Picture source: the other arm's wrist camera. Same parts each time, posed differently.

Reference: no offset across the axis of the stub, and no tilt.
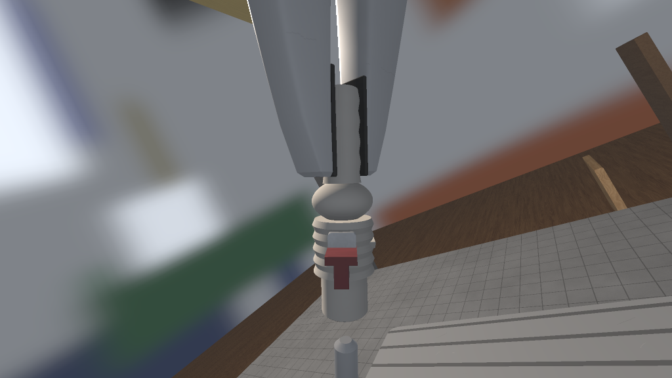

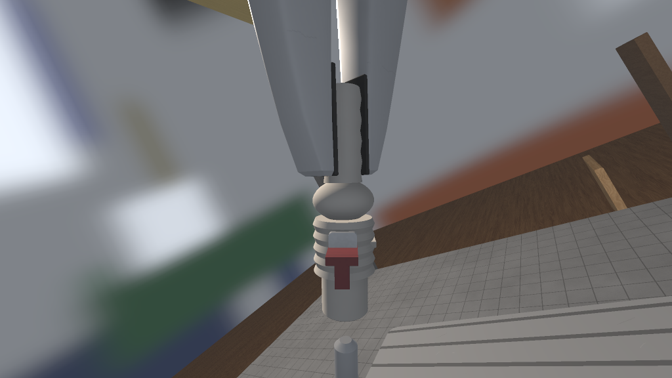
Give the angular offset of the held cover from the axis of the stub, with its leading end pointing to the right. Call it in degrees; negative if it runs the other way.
0

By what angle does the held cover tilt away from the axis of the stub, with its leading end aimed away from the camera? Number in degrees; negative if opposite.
1

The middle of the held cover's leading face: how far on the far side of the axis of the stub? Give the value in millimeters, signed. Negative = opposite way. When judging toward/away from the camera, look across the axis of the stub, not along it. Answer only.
0.0
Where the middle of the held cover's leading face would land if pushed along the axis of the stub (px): x=345, y=339

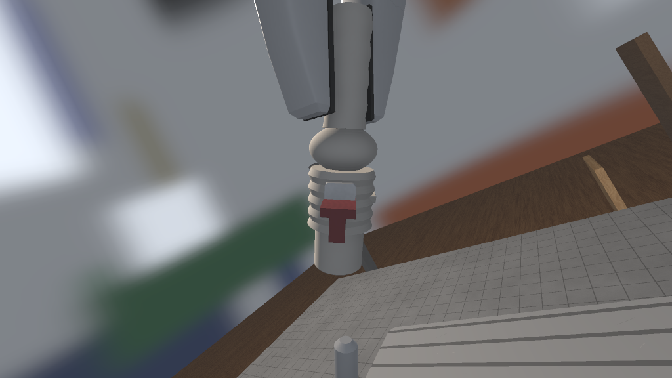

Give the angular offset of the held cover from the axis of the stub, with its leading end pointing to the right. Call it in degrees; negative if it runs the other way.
-4

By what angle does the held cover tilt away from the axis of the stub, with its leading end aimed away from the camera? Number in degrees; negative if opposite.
10

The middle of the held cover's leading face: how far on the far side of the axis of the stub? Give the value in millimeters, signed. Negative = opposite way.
-1.6
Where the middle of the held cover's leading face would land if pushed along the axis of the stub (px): x=339, y=343

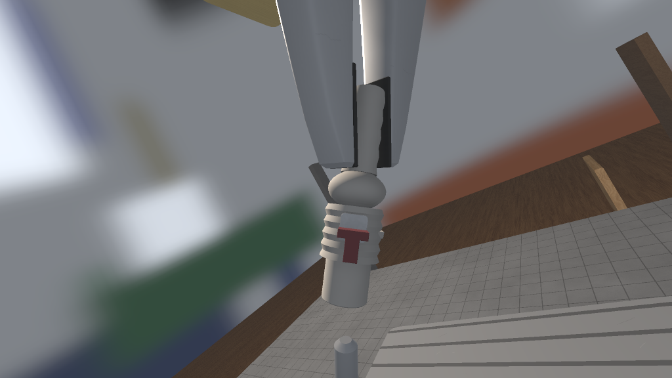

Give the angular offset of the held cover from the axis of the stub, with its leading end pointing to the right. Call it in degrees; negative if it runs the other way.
-8

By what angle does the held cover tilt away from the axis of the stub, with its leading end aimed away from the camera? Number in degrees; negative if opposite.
-8

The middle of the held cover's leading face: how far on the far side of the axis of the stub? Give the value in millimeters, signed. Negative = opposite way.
-0.2
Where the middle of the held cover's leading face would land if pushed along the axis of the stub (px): x=345, y=340

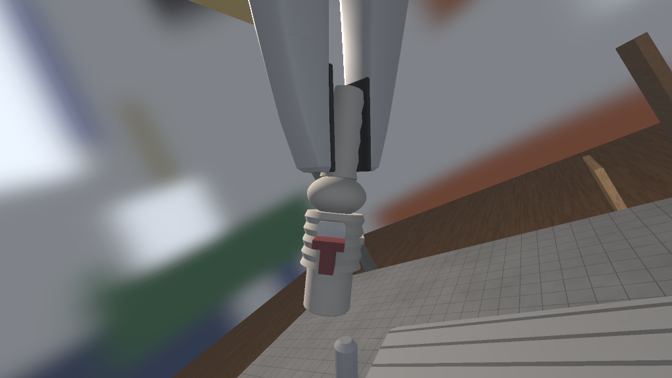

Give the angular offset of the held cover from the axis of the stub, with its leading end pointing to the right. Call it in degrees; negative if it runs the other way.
-7

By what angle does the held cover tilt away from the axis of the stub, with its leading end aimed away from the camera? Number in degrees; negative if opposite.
-5

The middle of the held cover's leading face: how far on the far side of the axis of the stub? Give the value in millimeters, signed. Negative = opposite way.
-1.0
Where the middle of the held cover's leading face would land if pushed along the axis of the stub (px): x=327, y=342

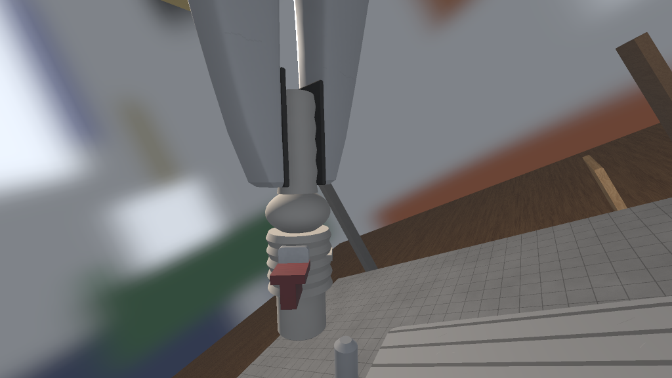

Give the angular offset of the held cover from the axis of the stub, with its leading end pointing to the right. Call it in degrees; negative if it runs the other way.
0

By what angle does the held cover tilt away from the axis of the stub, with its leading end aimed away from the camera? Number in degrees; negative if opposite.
0

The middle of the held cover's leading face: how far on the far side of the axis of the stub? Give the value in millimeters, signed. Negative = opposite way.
-3.2
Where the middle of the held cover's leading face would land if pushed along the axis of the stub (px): x=303, y=349

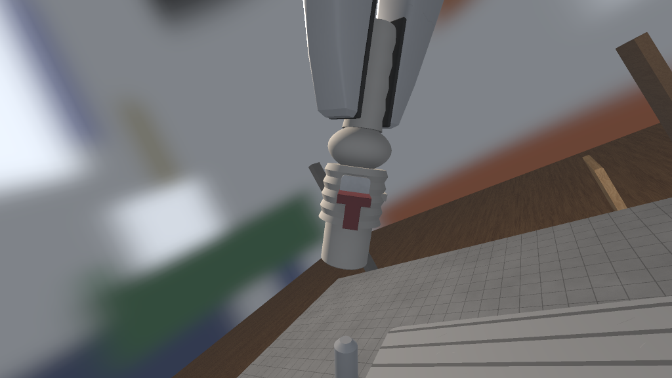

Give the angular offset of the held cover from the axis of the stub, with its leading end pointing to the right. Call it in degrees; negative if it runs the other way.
-9

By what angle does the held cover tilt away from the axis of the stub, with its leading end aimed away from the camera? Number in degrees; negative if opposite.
4

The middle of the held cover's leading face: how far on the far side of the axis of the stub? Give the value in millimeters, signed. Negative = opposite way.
0.0
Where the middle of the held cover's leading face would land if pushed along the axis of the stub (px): x=345, y=339

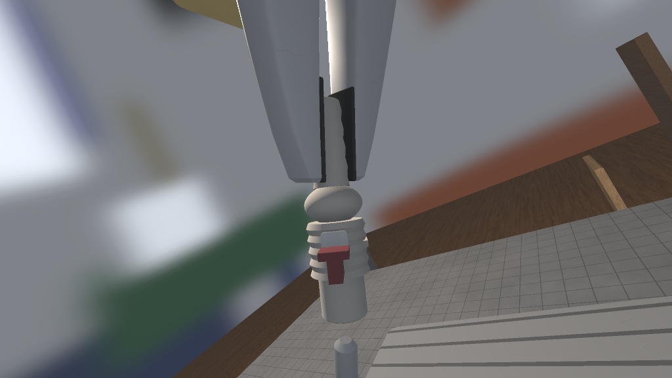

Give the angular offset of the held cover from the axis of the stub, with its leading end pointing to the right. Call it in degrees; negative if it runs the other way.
5

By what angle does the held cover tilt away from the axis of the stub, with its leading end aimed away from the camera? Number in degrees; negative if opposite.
-6

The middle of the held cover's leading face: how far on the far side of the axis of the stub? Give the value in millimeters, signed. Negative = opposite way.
0.0
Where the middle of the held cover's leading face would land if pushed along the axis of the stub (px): x=345, y=339
